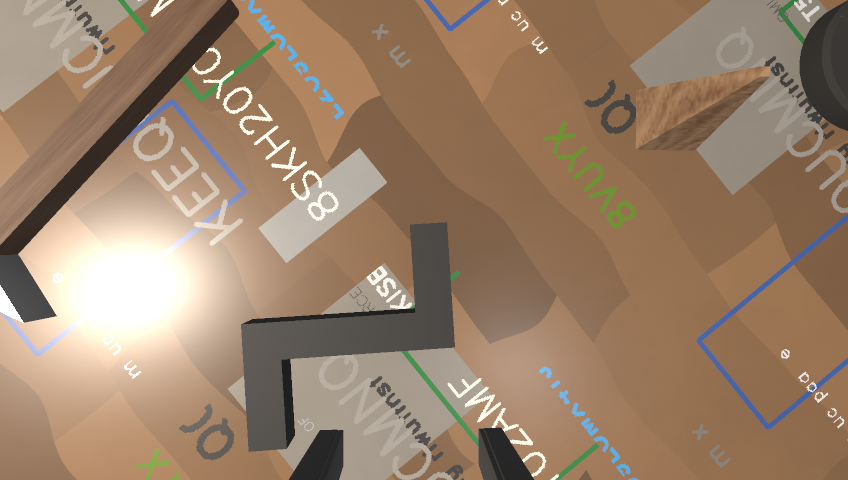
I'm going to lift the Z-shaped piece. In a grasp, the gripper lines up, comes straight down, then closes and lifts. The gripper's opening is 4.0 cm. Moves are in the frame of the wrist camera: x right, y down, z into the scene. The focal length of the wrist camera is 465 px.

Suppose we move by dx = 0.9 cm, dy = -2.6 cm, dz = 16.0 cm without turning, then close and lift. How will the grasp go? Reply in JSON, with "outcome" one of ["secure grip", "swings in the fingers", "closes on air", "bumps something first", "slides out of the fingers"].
{"outcome": "secure grip"}
